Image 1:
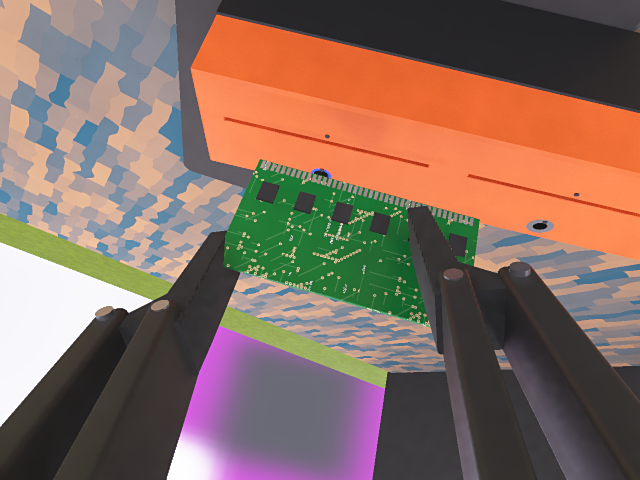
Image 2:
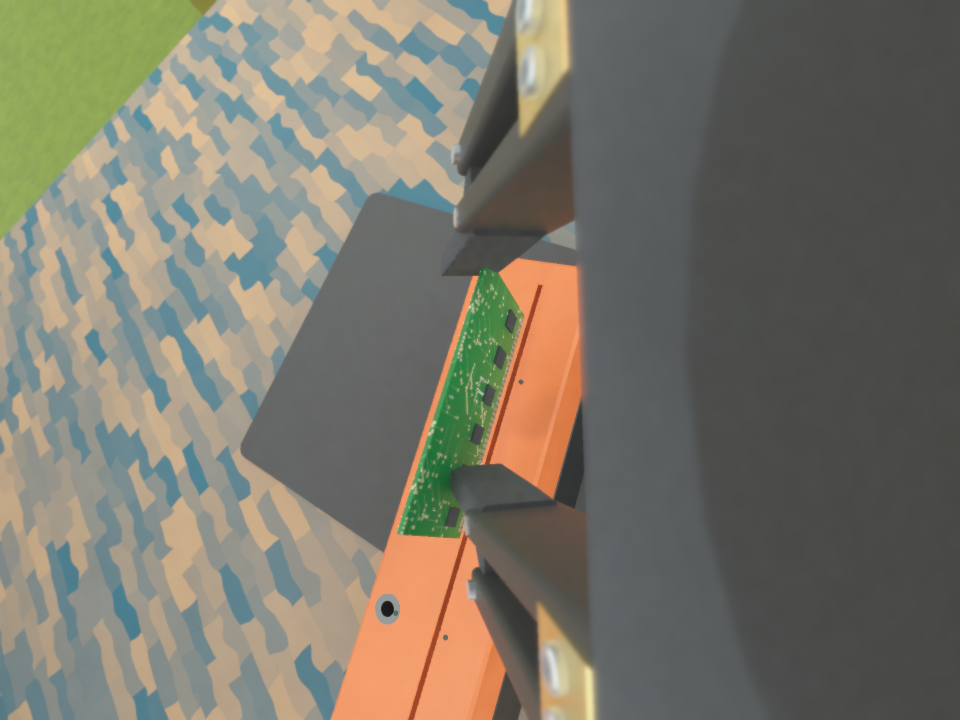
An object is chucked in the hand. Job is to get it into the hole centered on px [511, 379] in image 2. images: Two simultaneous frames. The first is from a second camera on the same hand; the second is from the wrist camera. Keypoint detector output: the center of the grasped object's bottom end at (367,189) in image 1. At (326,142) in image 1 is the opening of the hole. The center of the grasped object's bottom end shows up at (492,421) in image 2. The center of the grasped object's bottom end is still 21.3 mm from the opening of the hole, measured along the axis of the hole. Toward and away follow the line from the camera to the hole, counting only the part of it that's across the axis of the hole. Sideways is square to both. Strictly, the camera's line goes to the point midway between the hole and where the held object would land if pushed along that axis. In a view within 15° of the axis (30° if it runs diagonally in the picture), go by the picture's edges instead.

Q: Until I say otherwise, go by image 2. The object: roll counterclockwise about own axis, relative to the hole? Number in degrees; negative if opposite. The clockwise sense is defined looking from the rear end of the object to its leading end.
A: 2

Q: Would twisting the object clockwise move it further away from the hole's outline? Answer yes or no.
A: No

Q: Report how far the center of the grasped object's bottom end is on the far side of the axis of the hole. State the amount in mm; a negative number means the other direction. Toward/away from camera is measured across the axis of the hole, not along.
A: -10.5

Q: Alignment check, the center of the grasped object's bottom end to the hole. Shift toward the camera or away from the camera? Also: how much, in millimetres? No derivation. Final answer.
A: Away, 10.5 mm

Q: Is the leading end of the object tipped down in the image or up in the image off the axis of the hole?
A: Down

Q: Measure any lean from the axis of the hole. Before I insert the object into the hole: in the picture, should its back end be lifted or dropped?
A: Dropped

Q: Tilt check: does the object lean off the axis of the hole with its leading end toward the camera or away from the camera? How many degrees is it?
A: 0 degrees

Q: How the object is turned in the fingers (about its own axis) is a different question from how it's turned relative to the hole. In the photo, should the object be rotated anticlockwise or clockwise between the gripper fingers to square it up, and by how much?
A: It should be rotated 13° anticlockwise between the fingers.

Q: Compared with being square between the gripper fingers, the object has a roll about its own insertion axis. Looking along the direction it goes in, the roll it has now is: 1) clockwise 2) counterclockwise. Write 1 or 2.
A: 1
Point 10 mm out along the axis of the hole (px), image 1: (321,162)
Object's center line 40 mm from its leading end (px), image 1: (340,283)
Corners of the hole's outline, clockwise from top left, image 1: (227,118), (425,164), (423,167), (228,121)
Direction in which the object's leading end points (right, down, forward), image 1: [0.27, -0.84, 0.47]
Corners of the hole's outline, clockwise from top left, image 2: (537,287), (541,288), (485,478), (480,476)
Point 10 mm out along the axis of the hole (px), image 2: (504,374)
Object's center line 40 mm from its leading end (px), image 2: (452,392)
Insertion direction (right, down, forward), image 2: [0.36, 0.26, 0.90]
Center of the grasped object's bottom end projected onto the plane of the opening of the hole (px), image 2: (510,429)
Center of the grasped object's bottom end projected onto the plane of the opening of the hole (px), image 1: (376,145)
